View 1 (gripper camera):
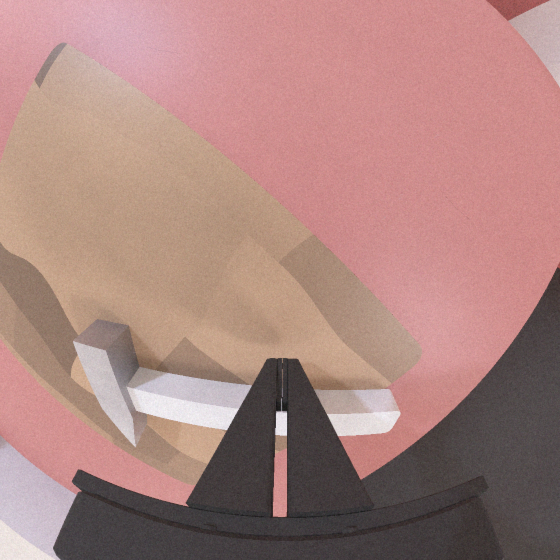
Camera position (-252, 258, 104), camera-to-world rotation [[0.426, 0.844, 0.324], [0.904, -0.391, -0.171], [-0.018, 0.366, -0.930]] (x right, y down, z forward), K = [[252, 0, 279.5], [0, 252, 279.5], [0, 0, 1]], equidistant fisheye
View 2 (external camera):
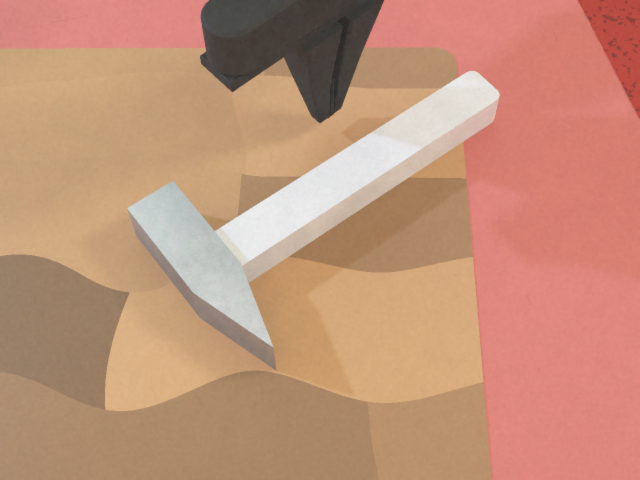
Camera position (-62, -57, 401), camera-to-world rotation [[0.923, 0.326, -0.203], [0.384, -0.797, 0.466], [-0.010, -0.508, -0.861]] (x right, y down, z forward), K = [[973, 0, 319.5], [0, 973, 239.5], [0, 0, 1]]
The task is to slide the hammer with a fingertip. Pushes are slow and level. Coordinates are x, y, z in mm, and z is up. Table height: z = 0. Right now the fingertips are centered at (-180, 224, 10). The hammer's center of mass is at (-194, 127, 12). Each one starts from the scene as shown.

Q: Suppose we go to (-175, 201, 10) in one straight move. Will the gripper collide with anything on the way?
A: No

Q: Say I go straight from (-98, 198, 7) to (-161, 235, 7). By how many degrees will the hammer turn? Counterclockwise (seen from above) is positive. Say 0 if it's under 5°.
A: 22

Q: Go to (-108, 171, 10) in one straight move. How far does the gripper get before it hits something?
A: About 24 mm
